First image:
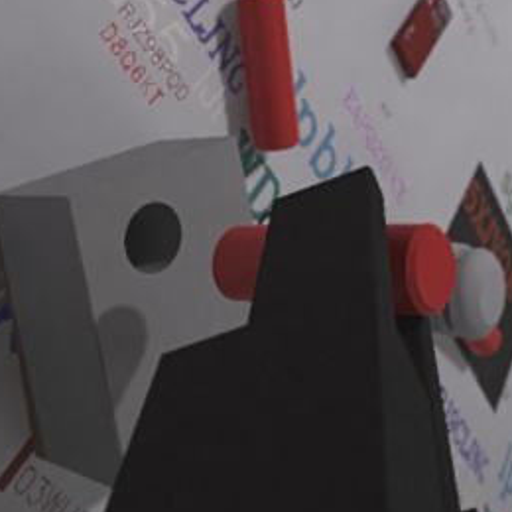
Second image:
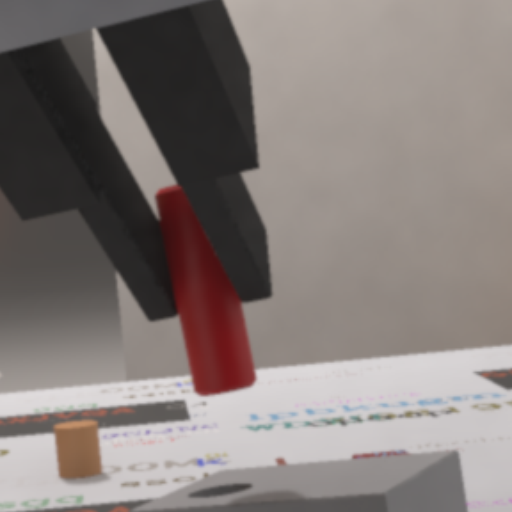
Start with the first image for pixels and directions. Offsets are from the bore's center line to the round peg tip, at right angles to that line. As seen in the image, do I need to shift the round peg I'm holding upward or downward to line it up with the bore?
upward
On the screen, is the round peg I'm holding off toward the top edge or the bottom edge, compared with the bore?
bottom
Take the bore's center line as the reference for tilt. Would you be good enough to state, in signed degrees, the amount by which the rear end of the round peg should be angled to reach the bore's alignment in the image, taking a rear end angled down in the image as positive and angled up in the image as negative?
+2°
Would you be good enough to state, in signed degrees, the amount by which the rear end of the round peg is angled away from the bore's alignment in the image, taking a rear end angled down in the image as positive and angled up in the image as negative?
-2°
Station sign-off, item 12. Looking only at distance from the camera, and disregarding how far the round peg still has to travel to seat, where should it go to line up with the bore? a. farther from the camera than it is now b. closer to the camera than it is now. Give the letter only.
b
